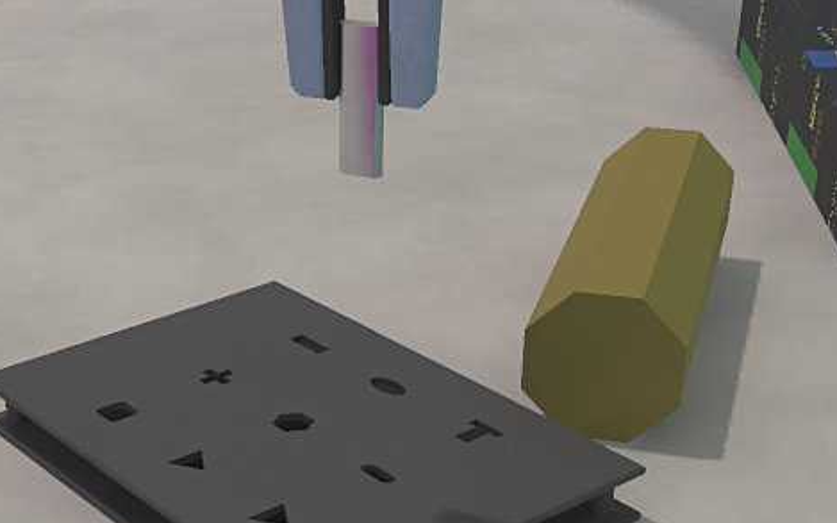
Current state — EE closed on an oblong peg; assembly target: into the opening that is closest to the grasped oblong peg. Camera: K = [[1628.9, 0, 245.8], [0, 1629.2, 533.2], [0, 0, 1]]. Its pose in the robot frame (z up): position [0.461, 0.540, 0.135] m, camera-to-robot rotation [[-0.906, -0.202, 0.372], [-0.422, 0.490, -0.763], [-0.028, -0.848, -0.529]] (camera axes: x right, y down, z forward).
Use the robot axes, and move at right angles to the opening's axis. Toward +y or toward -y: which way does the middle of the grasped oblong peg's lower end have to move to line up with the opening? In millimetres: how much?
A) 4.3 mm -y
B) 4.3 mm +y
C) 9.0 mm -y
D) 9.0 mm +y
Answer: A
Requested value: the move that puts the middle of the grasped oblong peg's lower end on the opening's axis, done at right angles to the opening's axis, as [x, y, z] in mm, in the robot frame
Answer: [-2.4, -4.3, 0.0]
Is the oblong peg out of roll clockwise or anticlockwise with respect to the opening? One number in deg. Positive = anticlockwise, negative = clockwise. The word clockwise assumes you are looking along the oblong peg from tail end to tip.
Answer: 27
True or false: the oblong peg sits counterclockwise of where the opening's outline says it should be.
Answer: True.
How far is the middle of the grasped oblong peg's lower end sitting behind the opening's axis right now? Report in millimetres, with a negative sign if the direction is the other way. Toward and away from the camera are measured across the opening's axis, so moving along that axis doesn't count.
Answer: -3.1
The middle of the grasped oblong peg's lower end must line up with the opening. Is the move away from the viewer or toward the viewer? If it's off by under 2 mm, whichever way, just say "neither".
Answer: Away
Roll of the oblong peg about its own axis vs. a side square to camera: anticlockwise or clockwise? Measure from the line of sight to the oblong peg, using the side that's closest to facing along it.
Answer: Clockwise
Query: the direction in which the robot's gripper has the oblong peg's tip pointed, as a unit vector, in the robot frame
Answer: [0.00, 0.00, -1.00]
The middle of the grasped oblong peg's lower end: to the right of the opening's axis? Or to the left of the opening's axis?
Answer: Left
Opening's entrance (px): (378, 472)
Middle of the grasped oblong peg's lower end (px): (360, 173)
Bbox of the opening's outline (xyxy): [362, 463, 395, 482]
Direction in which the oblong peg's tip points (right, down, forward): [0.03, 0.85, 0.53]
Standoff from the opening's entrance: 58.9 mm
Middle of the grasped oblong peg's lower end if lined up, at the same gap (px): (383, 166)
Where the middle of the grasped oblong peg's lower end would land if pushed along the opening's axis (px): (358, 481)
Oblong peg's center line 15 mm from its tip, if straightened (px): (361, 83)
